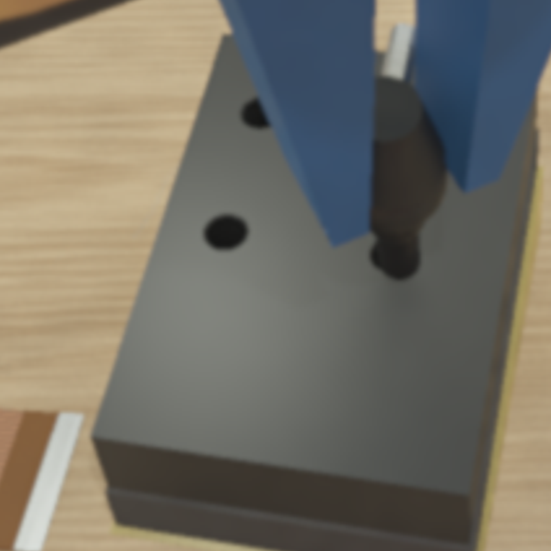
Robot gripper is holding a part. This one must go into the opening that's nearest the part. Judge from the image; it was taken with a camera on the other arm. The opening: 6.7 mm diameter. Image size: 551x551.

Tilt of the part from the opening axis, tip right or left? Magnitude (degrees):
Right, 1 deg
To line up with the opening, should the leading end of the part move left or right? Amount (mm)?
Left, 1.0 mm
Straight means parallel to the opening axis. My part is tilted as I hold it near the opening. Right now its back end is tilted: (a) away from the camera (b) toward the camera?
b
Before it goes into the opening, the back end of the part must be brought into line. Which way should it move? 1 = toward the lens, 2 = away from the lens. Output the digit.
2
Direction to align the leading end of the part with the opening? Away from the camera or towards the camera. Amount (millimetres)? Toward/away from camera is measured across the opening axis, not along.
Away, 4.0 mm
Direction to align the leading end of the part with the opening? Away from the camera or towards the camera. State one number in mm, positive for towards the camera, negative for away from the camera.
-4.0
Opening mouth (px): (392, 253)
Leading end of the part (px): (399, 261)
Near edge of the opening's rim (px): (393, 272)
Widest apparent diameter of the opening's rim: 44 px
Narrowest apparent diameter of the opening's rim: 36 px
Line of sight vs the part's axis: 22 deg
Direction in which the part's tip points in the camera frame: [0.07, 0.46, 0.89]
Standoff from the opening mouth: 3.6 mm
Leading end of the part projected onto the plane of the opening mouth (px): (400, 275)
